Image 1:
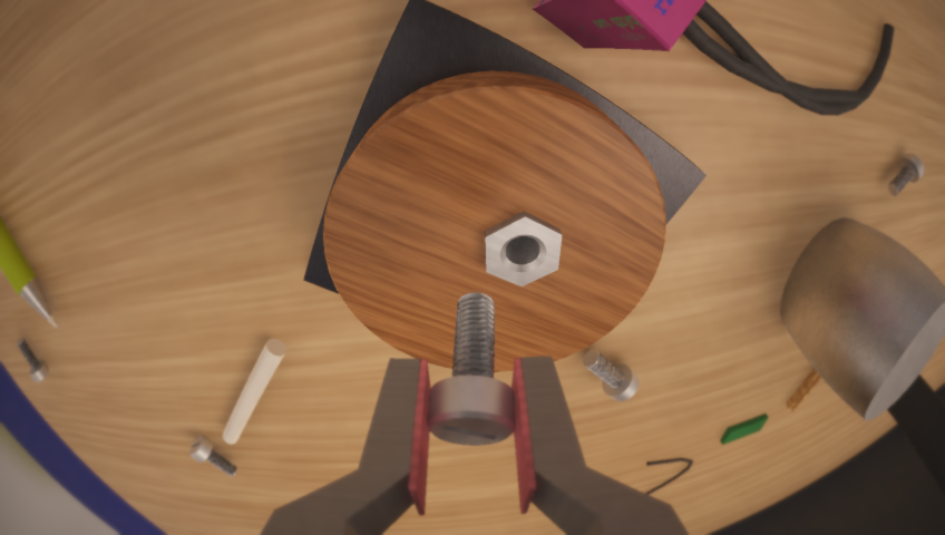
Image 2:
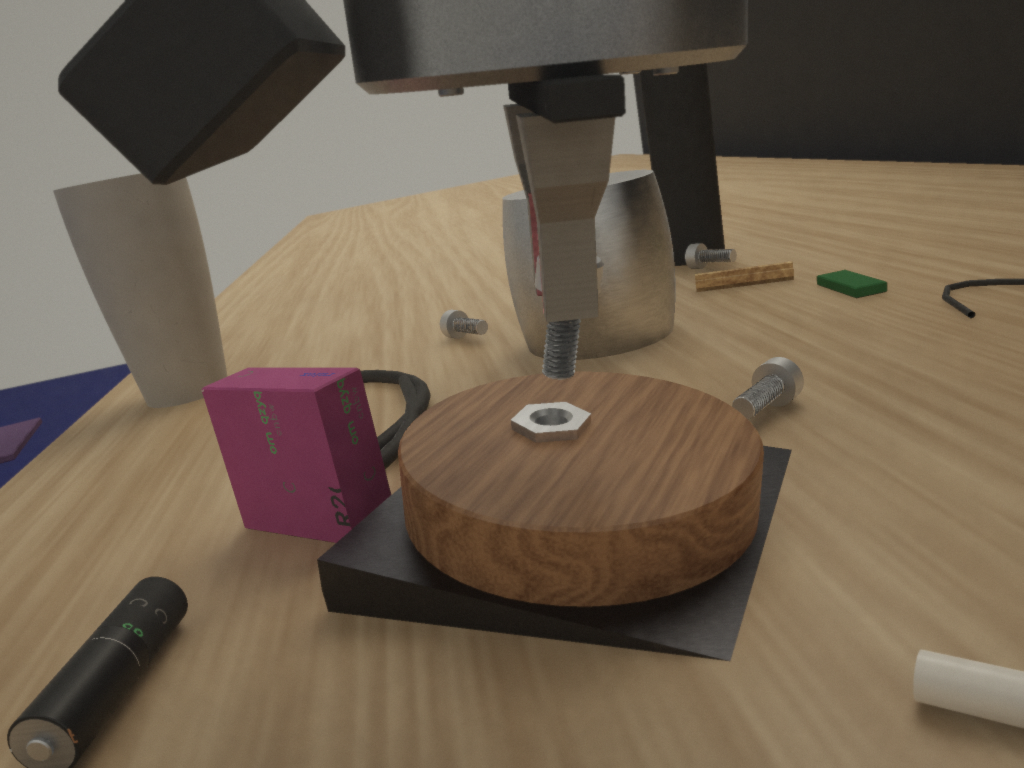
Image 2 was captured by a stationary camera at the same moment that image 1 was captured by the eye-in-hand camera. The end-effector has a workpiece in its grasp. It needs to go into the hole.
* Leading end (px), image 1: [475, 303]
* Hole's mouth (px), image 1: [523, 254]
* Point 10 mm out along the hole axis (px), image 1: [528, 280]
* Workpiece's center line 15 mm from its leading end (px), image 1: [473, 364]
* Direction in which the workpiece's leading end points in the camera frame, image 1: [0.04, -0.71, 0.70]
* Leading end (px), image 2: [558, 373]
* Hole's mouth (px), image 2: [551, 416]
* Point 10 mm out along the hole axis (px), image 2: [550, 381]
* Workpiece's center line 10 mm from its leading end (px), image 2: [562, 334]
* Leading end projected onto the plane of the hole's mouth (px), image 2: [559, 435]
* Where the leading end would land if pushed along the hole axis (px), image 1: [474, 257]

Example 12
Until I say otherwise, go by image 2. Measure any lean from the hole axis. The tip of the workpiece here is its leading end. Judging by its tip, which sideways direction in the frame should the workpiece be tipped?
Right

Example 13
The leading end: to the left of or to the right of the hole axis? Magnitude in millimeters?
Right, 2.0 mm

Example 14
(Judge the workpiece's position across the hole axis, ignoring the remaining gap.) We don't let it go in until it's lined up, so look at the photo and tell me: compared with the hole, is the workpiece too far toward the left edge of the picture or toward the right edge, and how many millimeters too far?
Toward the right edge, 2.0 mm

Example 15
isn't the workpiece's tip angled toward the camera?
no

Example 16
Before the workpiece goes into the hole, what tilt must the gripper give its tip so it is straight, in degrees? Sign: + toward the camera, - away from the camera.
+2°

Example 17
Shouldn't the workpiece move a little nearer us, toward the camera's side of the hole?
No

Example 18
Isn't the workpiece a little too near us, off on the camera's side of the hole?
Yes
